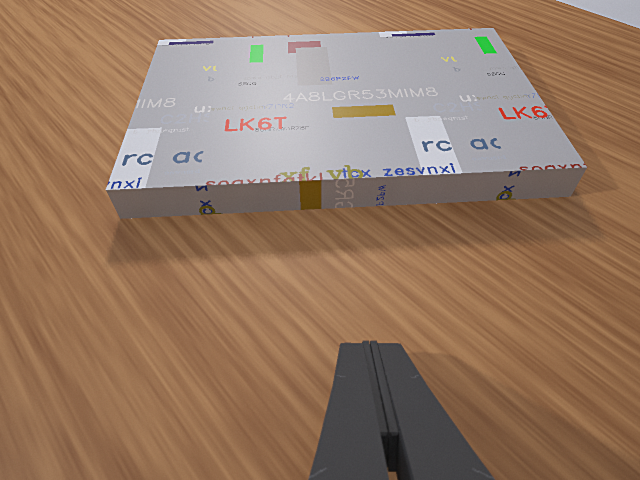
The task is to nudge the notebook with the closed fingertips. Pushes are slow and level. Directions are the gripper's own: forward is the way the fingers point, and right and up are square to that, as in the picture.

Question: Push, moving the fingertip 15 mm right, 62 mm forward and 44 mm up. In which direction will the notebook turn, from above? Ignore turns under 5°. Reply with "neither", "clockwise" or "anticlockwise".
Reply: anticlockwise
